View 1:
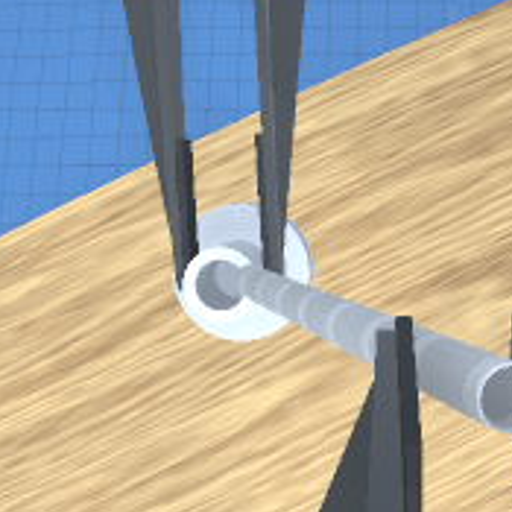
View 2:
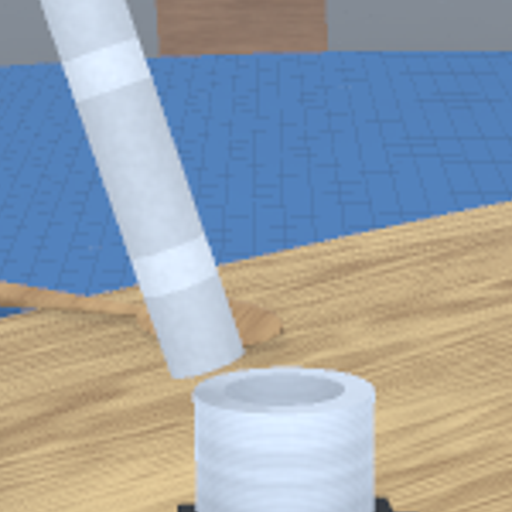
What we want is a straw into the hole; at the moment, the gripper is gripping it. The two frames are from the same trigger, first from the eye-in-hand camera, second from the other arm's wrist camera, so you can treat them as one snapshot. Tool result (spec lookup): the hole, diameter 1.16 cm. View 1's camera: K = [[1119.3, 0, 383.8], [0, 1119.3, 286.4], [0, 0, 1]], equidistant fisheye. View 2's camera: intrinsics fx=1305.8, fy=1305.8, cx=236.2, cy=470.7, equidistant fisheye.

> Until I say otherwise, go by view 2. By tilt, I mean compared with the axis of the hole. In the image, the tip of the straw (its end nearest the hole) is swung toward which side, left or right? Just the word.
right
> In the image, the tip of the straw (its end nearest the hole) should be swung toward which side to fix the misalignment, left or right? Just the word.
left
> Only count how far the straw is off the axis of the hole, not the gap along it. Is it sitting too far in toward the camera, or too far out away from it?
Too far in toward the camera
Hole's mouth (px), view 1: [220, 285]
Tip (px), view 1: [250, 280]
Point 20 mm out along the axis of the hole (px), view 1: [206, 293]
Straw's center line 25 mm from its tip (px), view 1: [272, 291]
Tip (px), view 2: [207, 363]
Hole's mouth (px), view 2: [284, 389]
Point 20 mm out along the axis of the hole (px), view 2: [281, 177]
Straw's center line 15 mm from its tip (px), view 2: [155, 211]
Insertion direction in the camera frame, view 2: [0.02, 0.95, 0.32]
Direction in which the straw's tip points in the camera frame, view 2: [0.31, 0.90, 0.30]
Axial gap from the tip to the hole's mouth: 3 mm
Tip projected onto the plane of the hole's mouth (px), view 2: [208, 393]
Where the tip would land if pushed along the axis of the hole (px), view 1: [251, 279]
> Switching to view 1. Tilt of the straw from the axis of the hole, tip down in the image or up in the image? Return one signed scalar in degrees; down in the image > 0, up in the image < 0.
0.1
